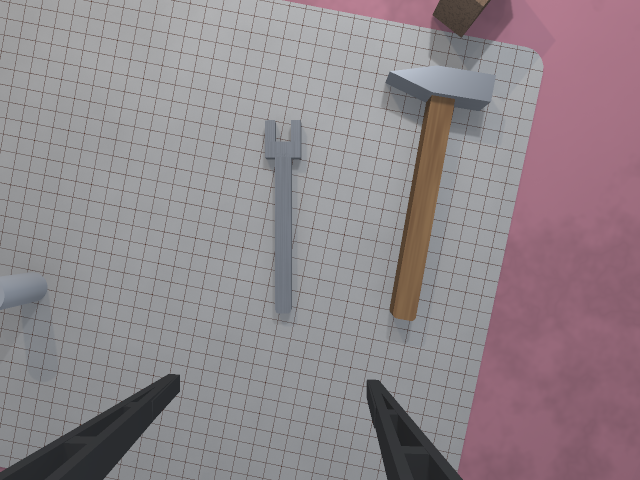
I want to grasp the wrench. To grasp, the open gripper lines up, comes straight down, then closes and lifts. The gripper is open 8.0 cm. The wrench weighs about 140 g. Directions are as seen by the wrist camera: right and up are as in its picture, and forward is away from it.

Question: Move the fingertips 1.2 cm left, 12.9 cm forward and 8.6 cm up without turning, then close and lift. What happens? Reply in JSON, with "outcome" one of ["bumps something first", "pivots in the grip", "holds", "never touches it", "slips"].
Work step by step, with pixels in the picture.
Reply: Open fingertips: (229, 209) and (329, 210)
Their height above the table: 1.0 cm
Way in: clear.
Between the pads: nothing. They close 0.2 cm short of it.
Answer: {"outcome": "never touches it"}

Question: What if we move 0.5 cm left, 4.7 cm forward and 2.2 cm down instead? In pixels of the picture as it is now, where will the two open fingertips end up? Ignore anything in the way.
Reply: (204, 387) and (345, 391)

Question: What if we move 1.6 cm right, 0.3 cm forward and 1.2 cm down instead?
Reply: (218, 407) and (401, 412)

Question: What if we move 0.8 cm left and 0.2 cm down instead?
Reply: (161, 387) and (348, 393)

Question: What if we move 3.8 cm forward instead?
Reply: (208, 353) and (356, 357)

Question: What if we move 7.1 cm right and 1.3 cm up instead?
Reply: (346, 352) and (534, 357)

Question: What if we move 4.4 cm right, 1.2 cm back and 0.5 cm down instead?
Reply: (279, 408) and (482, 414)

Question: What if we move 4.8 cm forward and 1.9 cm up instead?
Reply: (214, 314) and (355, 317)
